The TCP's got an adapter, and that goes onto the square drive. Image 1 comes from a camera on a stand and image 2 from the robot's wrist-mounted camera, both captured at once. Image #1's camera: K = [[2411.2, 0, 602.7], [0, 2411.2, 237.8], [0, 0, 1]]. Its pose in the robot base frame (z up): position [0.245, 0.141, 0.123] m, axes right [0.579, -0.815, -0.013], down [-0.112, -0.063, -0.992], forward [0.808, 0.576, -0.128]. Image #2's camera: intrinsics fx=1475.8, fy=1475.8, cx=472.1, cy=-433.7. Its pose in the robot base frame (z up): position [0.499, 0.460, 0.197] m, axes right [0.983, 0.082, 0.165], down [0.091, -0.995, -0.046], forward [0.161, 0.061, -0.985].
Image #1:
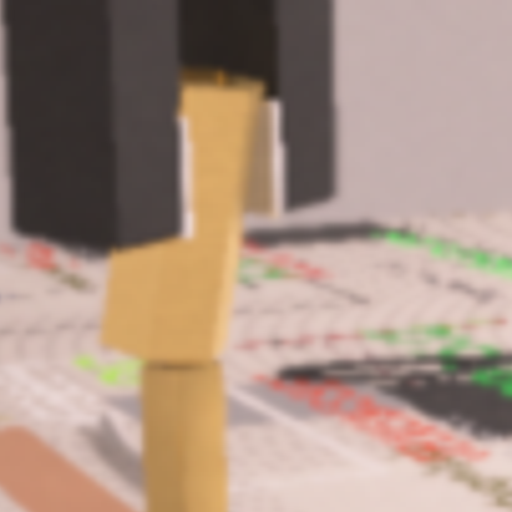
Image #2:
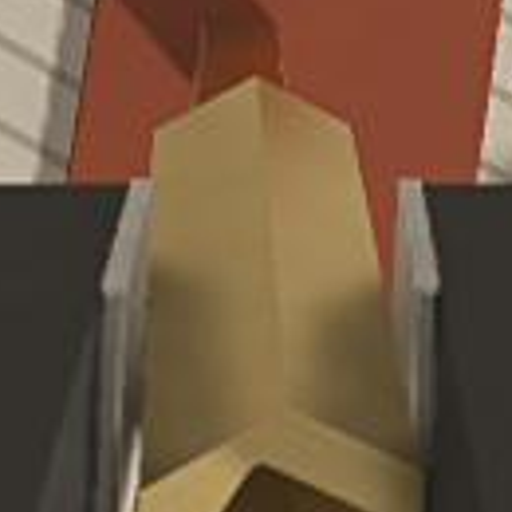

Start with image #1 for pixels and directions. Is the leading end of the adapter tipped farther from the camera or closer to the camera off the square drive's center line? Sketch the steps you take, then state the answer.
If it were straight, the adapter would be seen about 80° from end-on
It's seen about 74° from end-on
Its tail end leans 80 - 74 = 6° closer to the camera, so its leading end points farther from the camera
Answer: Farther

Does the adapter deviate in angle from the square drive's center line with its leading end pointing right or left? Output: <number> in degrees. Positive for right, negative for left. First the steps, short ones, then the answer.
Leading end at (162, 347)
30 mm back along its center line: (188, 159)
If it were straight, that would be at (155, 155)
The difference has a component of 32.7 px right
At about 6.64 px/mm, that's 32.7 / 6.64 = 4.9 mm
Its tail end leans asin(4.9 / 30) = 9° that way, so its leading end points left
Answer: -9

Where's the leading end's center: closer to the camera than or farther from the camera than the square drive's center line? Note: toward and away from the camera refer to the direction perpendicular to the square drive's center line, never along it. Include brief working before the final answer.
Image #1: leading end at (162, 347), square drive at (181, 363)
Image #2: leading end at (249, 179), square drive at (239, 220)
Let g be the gap along the axis, d the offset away from image #1's camera, and s the offset to the right in image #1
s ≈ -2.8 mm
In image #1 it looks 2.6 mm out along the axis: 0.98 g + 0.17 d = 2.6
In image #2 it looks 1.0 mm across the axis (right is positive): 0.78 d + 0.63 s = 1.0
Solving: g = 2.0 mm, d = 3.5 mm
Answer: Farther

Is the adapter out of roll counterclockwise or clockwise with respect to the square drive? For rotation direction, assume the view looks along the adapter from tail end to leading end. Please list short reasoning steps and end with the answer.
Across its leading end, its midline runs from (102, 345) to (221, 349)
Matched to the square drive, that would run from (114, 353) to (208, 342)
So it's rolled about 24° clockwise
Answer: Clockwise
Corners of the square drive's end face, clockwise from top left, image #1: (137, 364), (184, 355), (225, 362), (178, 371)
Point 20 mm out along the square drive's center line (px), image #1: (176, 234)
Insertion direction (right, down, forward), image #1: [0.01, 0.99, 0.13]
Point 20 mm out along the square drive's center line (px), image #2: (242, 319)
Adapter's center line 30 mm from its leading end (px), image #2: (267, 411)
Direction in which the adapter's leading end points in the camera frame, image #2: [-0.19, -0.15, 0.97]
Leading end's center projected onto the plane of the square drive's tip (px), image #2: (249, 171)
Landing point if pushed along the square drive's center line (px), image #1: (163, 360)
